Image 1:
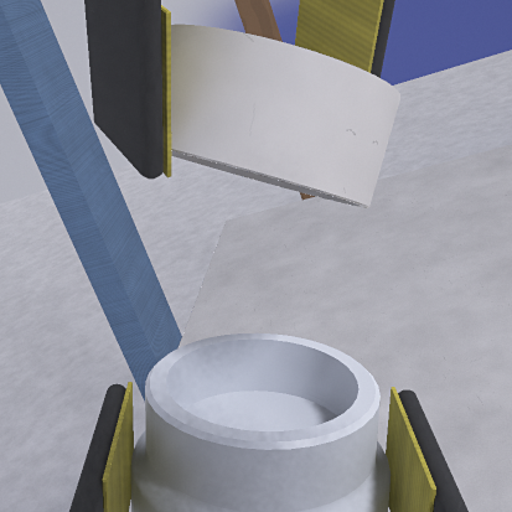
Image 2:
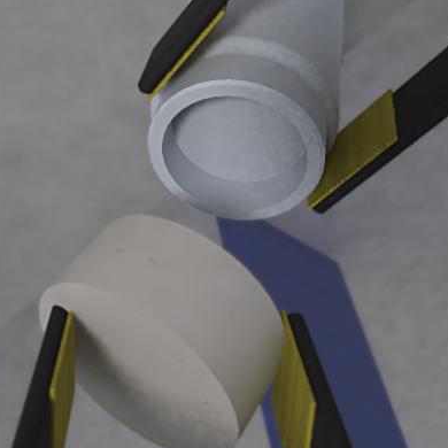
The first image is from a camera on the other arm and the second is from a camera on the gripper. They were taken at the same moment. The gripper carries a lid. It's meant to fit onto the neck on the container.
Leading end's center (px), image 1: (246, 174)
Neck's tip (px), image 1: (261, 379)
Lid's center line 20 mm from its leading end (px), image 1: (276, 70)
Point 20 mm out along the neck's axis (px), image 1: (264, 274)
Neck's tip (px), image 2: (232, 157)
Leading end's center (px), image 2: (185, 300)
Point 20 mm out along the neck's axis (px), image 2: (220, 213)
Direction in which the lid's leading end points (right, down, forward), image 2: [0.57, -0.55, 0.61]
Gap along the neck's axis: 34.9 mm
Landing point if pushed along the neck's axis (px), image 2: (212, 192)
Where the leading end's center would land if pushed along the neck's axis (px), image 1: (243, 348)
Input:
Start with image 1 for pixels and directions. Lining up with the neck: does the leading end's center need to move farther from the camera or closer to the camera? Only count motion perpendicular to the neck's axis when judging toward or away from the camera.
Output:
Closer
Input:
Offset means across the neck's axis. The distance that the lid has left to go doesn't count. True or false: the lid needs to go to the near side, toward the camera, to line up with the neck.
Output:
True
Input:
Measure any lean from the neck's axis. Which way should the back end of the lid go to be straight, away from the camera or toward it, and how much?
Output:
Toward the camera, 14 degrees.
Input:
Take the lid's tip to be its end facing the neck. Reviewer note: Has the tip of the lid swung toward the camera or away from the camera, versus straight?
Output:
The tip has swung 14° toward the camera.
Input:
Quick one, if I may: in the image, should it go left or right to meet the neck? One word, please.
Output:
right
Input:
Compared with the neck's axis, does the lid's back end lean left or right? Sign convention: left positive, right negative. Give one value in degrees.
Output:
-14
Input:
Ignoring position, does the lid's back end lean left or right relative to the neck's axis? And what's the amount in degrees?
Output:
Right, 14°
